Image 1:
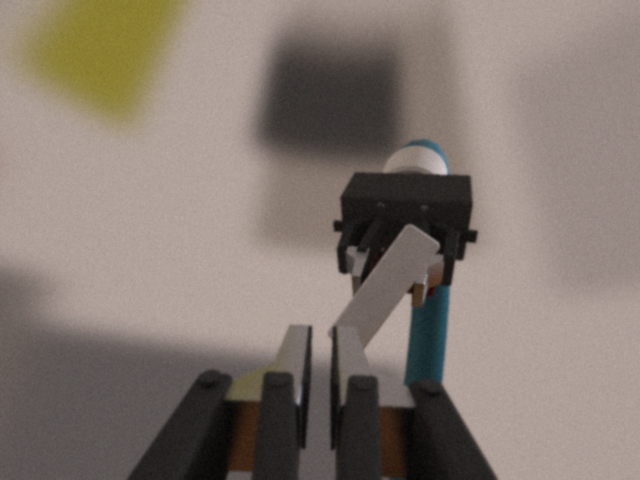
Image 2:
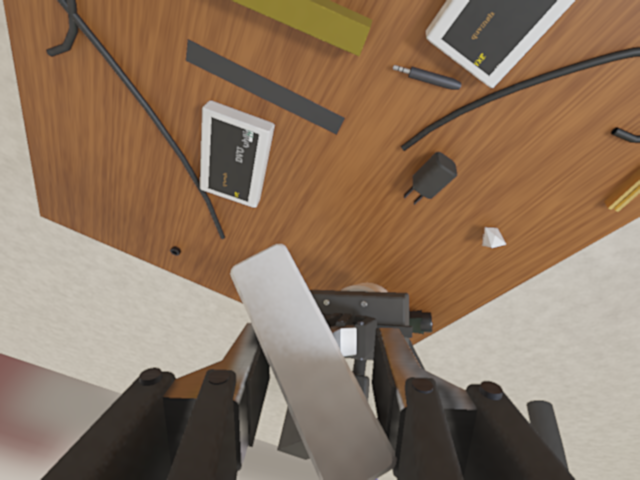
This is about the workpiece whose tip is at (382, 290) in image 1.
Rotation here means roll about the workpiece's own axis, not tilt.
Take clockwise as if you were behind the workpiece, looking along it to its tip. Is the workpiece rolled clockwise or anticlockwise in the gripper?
Anticlockwise
